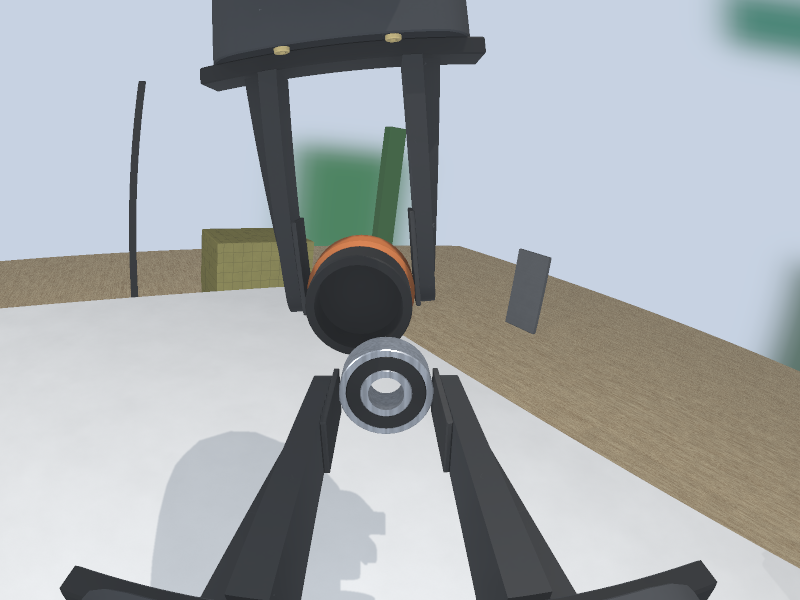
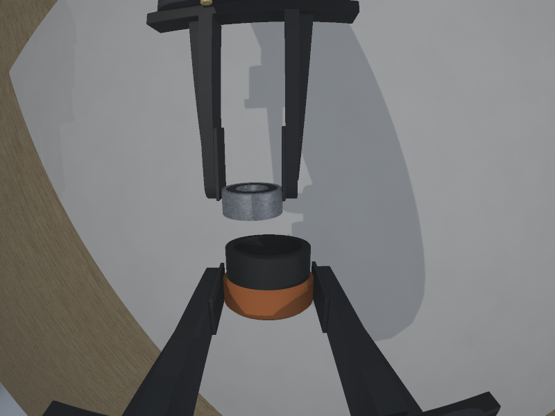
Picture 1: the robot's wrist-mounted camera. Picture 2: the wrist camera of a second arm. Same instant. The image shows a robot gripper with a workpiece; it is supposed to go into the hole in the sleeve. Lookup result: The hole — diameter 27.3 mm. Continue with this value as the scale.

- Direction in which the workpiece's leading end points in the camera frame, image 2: [0.01, 0.96, 0.27]
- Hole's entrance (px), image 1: (358, 308)
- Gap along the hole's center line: 10 mm
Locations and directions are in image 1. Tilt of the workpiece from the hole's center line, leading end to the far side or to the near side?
Far side
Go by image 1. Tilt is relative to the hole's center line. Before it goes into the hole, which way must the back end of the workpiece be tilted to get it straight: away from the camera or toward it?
The back end must be tilted 7° away from the camera.
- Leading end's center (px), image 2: (252, 211)
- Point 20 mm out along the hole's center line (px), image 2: (267, 192)
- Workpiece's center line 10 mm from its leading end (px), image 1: (386, 392)
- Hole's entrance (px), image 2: (268, 244)
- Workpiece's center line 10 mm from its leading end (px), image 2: (251, 189)
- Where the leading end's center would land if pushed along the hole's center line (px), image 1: (385, 363)
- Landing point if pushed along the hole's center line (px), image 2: (252, 232)
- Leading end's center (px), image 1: (386, 378)
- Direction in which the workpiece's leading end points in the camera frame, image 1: [-0.03, -0.24, 0.97]
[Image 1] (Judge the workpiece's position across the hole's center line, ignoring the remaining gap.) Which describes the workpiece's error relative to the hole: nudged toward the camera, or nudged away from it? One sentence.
It's nudged away from the camera.
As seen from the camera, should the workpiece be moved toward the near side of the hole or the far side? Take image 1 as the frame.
near
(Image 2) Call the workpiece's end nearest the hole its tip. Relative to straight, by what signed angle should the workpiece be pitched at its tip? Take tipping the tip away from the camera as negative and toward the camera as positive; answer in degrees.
+7°
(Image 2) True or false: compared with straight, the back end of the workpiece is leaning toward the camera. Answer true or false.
true
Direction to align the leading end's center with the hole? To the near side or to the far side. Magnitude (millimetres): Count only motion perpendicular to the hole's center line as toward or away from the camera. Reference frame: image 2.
20 mm to the near side
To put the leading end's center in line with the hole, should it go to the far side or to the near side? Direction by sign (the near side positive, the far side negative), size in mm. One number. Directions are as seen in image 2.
20
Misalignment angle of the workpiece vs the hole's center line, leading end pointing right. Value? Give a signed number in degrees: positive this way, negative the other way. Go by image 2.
1
